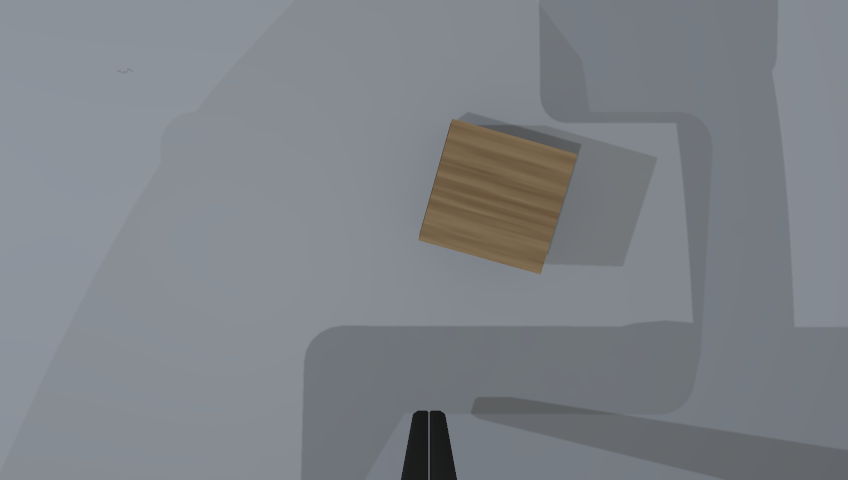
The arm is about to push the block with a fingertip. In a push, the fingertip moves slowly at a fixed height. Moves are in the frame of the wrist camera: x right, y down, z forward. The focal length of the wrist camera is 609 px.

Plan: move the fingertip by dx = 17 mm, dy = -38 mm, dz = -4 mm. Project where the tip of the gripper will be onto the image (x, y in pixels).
(522, 215)

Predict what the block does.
It slides, and turns counterclockwise by about 30° (seen from above).
